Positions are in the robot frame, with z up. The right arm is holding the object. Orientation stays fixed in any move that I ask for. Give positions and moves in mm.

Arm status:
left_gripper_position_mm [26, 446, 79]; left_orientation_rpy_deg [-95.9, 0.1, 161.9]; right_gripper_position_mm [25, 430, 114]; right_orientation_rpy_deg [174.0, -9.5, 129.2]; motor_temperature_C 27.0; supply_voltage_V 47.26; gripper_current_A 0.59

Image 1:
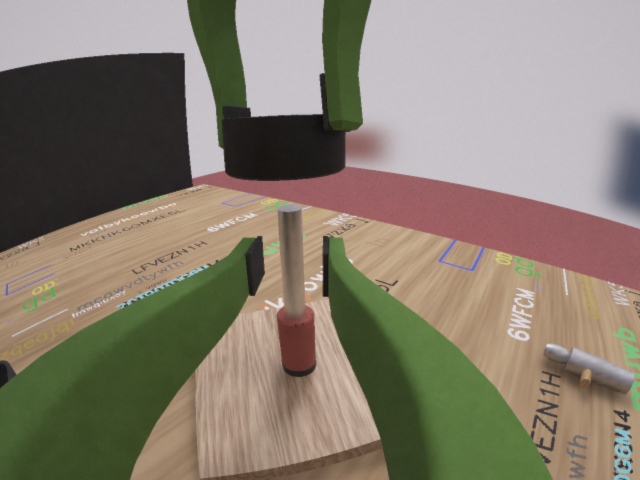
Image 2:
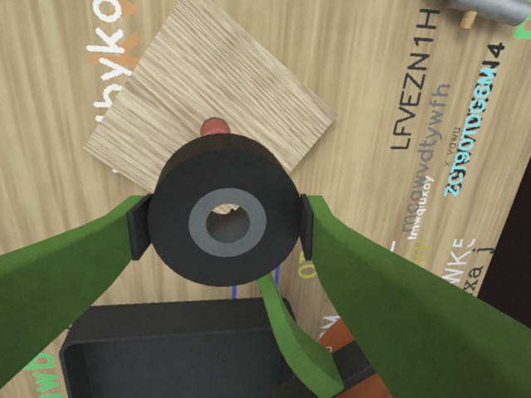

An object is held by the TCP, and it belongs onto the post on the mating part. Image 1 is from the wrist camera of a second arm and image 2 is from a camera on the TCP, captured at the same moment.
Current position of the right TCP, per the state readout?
[25, 430, 114]

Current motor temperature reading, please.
27.0 C

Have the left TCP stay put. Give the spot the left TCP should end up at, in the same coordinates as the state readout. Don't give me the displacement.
[26, 446, 79]
